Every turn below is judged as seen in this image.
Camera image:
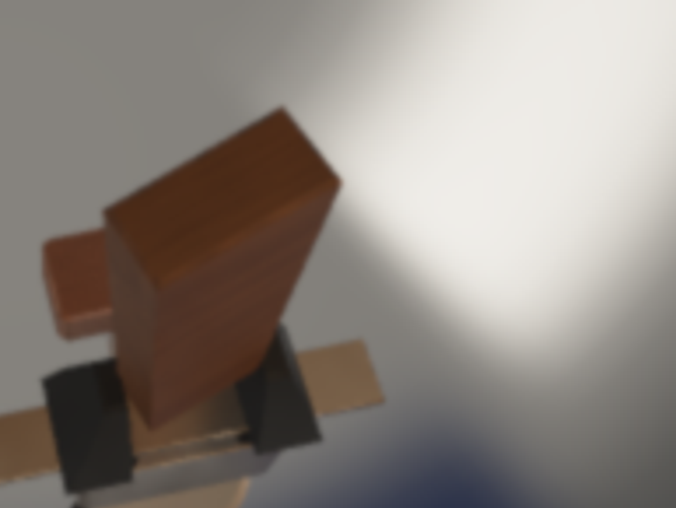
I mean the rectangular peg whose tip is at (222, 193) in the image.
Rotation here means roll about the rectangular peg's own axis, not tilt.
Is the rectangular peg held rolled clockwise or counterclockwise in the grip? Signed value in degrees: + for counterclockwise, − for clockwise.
18
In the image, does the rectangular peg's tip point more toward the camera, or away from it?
toward
